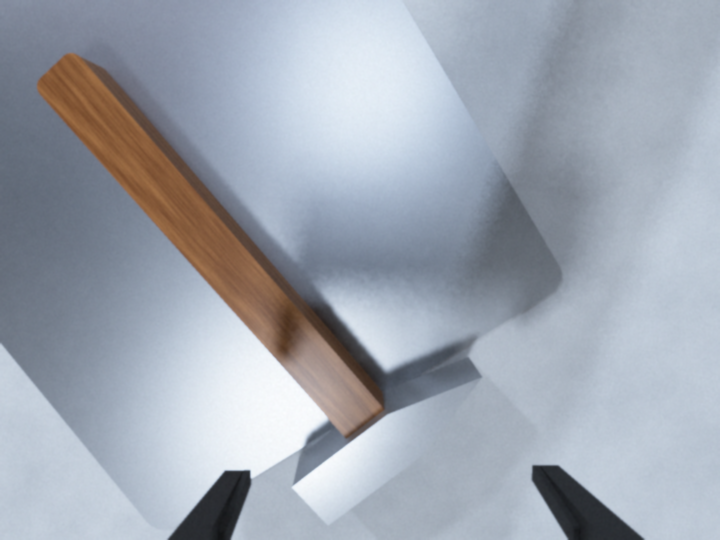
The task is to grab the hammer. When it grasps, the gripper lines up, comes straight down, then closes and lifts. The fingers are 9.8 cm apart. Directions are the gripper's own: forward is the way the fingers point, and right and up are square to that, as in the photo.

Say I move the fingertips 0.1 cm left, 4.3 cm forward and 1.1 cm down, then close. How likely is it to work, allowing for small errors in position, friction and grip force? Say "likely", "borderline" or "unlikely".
unlikely

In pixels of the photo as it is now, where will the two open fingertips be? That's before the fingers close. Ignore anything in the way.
(273, 440) and (492, 436)

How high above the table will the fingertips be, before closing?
2.9 cm
